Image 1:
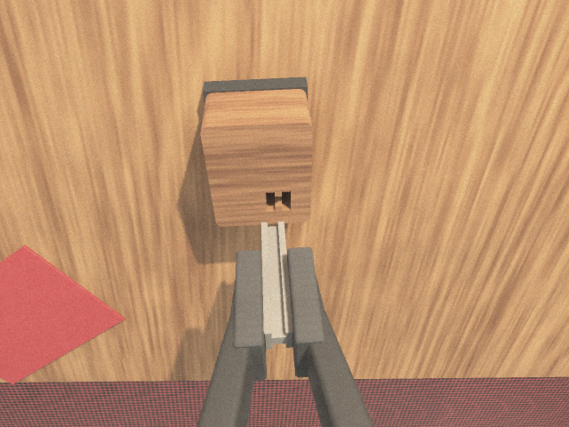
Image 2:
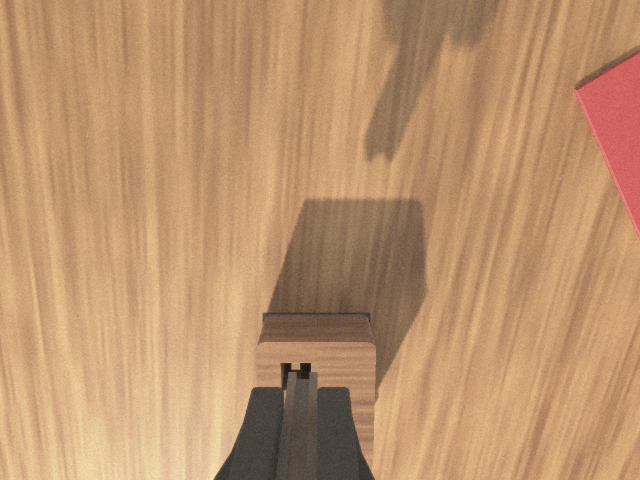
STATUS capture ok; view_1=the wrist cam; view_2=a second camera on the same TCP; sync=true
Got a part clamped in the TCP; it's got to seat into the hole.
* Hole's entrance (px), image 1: [278, 201]
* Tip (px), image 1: [273, 229]
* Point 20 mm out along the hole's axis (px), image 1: [281, 239]
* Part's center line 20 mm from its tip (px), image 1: [275, 270]
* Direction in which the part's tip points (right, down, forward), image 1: [-0.06, -0.66, 0.75]
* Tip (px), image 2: [303, 384]
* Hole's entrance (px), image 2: [296, 376]
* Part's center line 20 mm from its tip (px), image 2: [300, 426]
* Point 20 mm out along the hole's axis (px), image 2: [292, 412]
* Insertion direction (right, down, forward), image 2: [0.00, -0.22, 0.98]
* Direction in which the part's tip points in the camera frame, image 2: [0.00, -0.24, 0.97]
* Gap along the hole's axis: 11 mm
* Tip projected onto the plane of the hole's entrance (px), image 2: [304, 366]
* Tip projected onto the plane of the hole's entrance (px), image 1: [271, 209]

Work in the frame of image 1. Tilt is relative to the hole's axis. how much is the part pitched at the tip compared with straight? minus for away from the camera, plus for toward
-2°

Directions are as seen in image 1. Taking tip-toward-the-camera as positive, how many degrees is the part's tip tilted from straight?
-2 degrees

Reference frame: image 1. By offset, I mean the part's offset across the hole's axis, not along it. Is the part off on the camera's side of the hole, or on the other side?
the other side

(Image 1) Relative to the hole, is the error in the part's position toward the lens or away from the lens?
Away from the lens

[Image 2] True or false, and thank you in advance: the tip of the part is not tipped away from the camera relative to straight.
True

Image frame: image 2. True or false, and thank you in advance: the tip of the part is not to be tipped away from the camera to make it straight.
False
